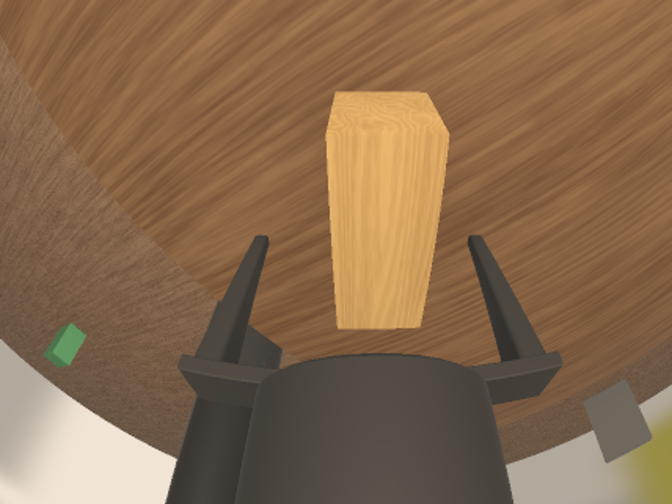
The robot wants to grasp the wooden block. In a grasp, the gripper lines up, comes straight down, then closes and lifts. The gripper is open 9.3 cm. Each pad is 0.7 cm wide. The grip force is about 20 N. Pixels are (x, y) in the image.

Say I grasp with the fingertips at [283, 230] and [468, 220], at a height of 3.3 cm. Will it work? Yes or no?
Yes
